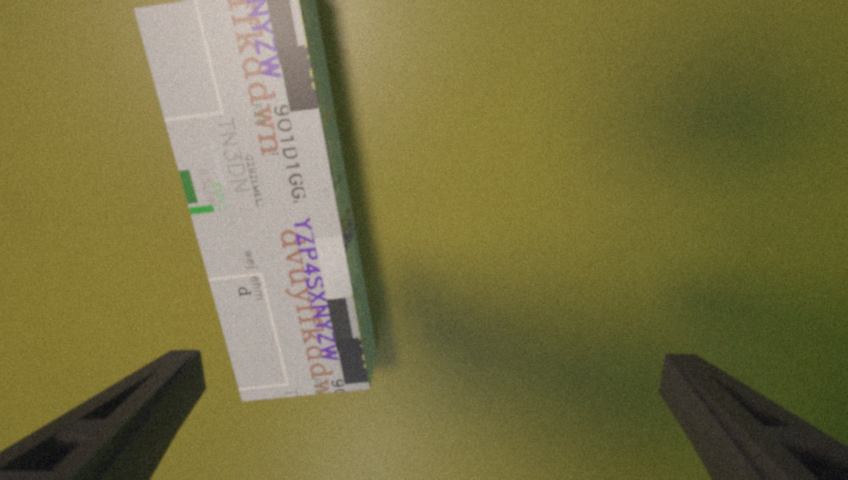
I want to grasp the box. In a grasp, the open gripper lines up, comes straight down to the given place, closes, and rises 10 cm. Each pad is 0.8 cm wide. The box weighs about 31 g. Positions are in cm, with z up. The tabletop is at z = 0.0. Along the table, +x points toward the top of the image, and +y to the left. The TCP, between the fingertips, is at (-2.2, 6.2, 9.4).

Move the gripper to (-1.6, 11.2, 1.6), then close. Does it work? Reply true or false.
true

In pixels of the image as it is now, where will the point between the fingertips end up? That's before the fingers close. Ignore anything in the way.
(269, 213)
